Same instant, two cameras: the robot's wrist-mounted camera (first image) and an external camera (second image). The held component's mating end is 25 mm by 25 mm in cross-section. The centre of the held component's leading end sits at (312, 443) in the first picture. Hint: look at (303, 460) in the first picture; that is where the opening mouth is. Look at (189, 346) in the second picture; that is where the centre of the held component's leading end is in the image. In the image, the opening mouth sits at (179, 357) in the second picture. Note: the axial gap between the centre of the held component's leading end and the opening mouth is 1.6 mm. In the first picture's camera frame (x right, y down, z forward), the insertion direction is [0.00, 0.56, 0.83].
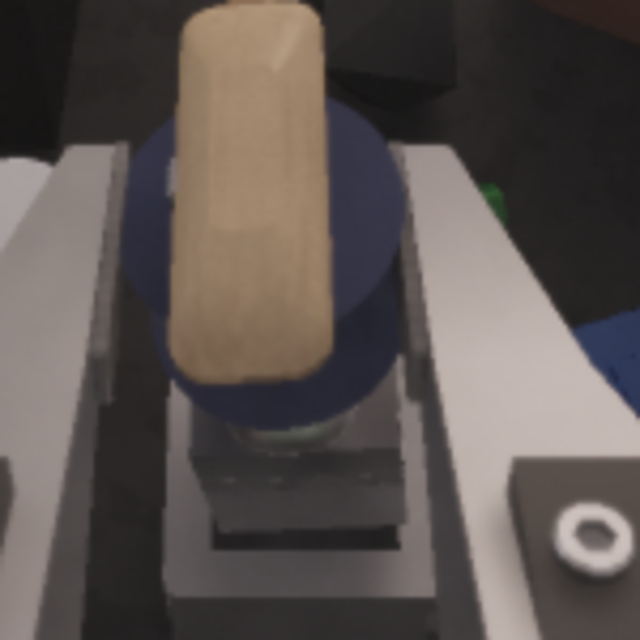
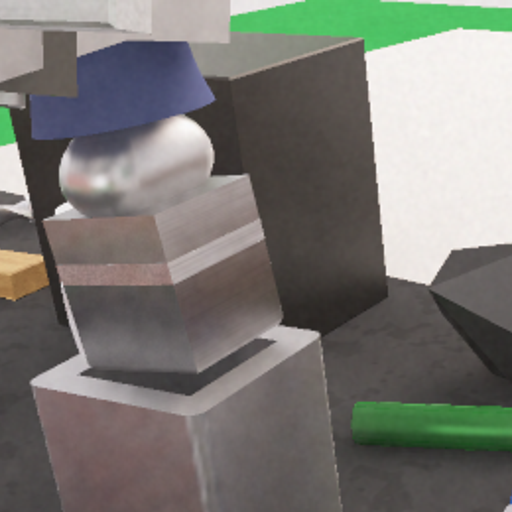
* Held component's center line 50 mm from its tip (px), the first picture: (270, 263)
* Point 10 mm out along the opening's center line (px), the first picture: (306, 431)
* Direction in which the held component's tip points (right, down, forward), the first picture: [0.12, 0.56, 0.82]
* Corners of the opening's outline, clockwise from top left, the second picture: (76, 374), (169, 323), (277, 340), (190, 396)
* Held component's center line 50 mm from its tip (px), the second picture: (108, 60)
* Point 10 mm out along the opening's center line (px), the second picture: (169, 305)
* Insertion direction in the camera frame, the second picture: [0.05, 0.88, 0.47]
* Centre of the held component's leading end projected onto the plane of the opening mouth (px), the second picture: (190, 354)
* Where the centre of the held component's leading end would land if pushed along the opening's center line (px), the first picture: (312, 448)

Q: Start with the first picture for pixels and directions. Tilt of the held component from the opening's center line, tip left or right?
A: Right

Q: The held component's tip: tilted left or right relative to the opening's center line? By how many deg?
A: Right, 7.1°

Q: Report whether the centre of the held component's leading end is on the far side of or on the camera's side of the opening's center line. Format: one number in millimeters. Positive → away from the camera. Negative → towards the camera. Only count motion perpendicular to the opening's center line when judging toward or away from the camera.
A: 2

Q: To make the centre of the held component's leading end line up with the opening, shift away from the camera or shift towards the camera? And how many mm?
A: Towards, 2 mm

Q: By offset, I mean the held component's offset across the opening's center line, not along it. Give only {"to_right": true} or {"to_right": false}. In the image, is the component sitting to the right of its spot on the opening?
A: {"to_right": true}

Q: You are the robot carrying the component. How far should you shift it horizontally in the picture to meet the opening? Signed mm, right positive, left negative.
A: -1 mm

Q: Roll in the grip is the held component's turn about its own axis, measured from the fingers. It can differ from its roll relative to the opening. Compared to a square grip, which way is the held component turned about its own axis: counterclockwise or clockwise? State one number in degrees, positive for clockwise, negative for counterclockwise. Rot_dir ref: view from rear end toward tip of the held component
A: 0.0

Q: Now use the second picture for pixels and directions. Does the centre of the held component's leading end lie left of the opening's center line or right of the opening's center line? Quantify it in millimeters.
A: Right, 2 mm

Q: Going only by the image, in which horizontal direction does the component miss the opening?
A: Rightward
